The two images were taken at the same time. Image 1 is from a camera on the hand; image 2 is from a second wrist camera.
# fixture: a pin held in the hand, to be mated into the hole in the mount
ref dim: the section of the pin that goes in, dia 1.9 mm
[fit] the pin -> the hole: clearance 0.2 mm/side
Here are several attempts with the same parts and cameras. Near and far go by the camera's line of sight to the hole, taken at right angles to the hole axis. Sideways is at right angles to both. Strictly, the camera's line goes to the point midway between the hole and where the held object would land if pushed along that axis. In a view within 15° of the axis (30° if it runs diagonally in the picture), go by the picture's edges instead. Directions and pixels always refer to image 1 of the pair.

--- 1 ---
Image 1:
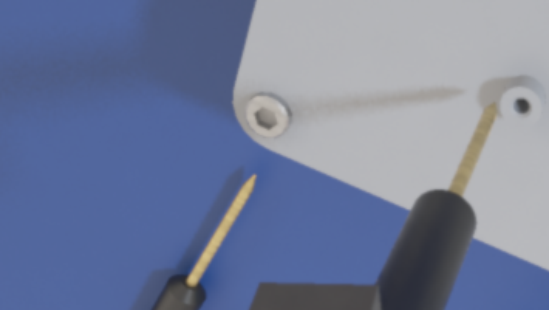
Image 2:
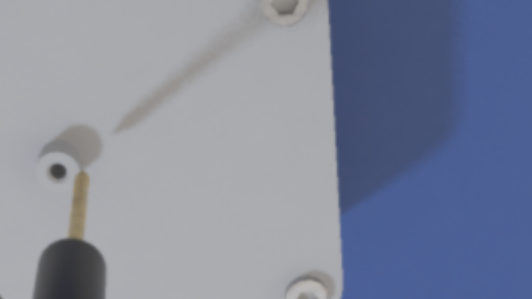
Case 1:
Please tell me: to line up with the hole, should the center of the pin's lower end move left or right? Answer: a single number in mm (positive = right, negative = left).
3.4
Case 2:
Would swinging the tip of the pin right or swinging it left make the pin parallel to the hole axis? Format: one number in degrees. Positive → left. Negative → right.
2
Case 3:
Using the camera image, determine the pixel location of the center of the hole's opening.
(520, 107)

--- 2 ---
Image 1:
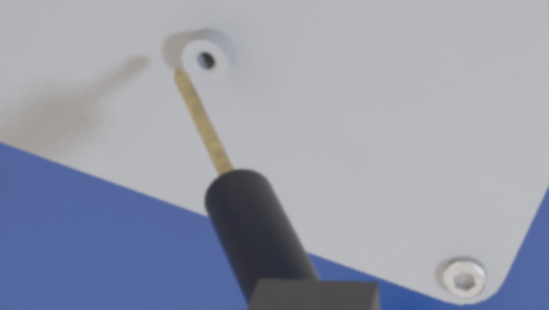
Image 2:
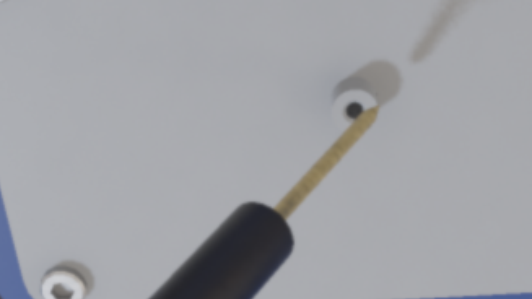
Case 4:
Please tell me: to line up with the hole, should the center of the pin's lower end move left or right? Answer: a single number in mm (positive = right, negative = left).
3.1
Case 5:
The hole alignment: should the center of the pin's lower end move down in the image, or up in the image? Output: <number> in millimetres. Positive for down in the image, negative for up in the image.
-0.1
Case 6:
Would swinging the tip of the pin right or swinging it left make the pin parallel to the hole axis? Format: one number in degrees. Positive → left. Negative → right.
-26
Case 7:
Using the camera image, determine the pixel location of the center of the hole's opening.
(205, 62)

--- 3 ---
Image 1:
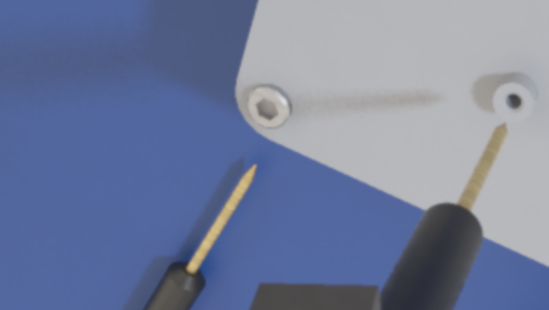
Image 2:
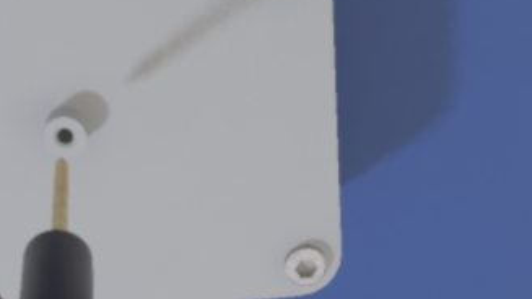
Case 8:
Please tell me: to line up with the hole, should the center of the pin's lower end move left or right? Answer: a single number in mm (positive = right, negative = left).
0.0
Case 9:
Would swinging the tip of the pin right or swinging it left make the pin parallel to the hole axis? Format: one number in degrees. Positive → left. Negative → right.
3
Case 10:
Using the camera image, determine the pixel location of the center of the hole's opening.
(513, 102)

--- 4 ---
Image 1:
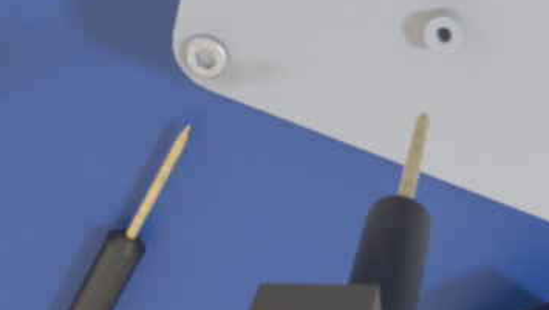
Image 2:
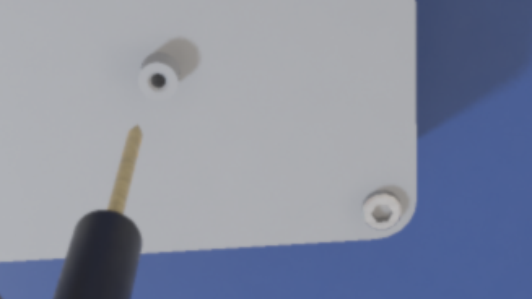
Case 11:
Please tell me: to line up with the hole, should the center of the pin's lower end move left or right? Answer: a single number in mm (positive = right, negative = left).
0.0
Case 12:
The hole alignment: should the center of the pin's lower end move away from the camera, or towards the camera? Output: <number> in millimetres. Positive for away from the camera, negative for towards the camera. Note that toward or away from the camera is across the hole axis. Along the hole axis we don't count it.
-2.8
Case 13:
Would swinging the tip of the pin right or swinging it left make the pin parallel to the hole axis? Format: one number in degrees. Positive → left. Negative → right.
0
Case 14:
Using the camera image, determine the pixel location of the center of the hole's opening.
(443, 36)

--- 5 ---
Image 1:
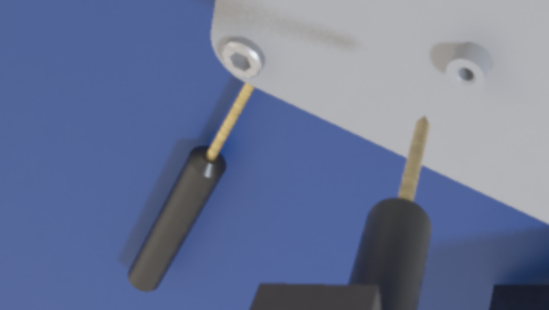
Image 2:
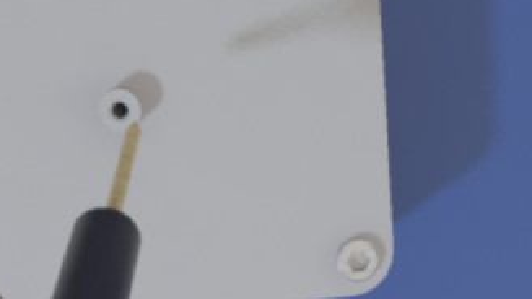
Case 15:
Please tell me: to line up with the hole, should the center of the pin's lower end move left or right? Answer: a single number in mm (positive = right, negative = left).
2.6
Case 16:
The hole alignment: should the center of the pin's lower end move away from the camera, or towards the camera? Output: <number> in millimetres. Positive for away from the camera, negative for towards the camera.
0.7
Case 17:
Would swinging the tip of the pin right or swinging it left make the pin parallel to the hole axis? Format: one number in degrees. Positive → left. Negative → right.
-5
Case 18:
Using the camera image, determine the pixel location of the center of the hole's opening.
(465, 76)
